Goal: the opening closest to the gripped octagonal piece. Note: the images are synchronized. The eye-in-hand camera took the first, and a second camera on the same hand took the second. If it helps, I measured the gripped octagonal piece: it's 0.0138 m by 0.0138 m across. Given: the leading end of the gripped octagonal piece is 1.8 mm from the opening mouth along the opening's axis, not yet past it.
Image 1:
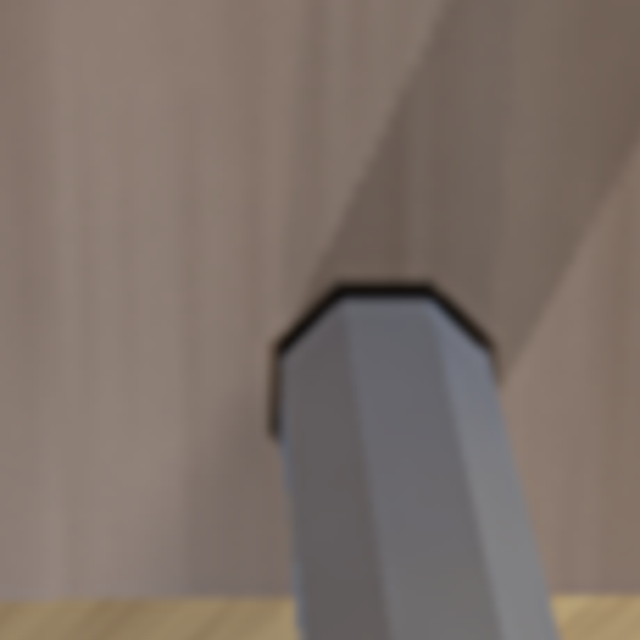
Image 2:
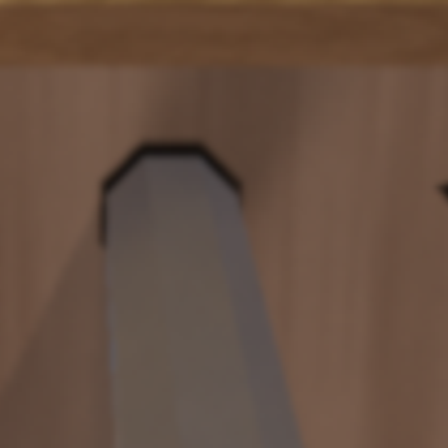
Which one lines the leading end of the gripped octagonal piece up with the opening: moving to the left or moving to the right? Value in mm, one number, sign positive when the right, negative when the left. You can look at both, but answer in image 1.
-0.1

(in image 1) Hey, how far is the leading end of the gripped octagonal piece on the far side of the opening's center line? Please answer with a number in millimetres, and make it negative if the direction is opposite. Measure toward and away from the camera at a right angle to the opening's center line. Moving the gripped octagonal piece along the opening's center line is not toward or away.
-0.3
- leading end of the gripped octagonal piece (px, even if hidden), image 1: (383, 393)
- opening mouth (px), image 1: (381, 388)
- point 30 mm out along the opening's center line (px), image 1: (408, 553)
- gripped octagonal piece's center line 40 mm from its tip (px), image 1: (421, 626)
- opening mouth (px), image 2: (169, 211)
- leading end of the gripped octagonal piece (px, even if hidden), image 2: (170, 218)
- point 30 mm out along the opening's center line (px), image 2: (183, 298)
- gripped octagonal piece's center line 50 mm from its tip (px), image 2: (195, 379)
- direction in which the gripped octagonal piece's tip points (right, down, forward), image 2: [0.01, -0.39, 0.92]
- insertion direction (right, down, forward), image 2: [0.01, -0.39, 0.92]
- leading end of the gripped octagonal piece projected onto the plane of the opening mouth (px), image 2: (169, 214)
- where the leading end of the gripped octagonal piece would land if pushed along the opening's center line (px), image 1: (382, 385)
